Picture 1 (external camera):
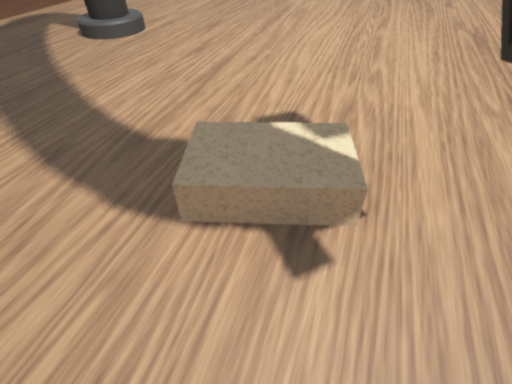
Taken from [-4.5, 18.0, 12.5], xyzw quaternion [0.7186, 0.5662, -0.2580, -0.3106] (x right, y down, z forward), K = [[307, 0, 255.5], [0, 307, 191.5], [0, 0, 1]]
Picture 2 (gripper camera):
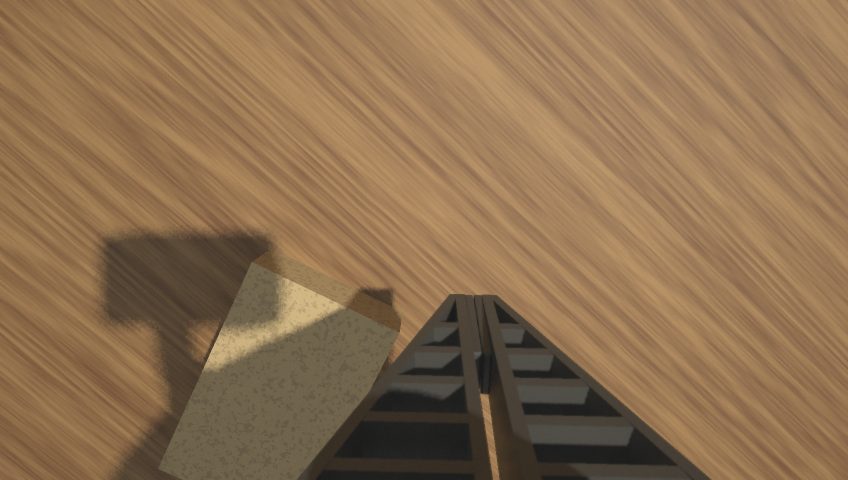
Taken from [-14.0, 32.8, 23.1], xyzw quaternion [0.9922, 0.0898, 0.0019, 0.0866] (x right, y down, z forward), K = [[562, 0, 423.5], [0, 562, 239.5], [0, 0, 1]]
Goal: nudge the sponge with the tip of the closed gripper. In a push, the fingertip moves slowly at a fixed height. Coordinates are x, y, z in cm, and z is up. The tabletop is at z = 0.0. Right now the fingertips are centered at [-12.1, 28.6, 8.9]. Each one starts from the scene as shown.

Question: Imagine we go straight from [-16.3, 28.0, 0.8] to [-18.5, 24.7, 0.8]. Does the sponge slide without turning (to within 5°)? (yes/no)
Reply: no

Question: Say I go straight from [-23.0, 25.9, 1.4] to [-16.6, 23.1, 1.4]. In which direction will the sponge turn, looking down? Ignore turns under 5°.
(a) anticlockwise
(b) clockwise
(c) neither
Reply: b

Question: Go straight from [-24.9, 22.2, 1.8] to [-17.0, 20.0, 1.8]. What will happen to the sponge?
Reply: It slides, and turns counterclockwise by about 45° (seen from above).

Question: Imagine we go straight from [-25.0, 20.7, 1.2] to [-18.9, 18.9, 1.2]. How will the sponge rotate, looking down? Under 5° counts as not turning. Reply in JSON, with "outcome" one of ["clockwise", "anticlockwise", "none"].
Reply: {"outcome": "anticlockwise"}

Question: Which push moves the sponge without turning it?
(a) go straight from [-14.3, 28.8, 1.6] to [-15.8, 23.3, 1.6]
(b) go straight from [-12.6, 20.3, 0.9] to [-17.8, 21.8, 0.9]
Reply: (b)
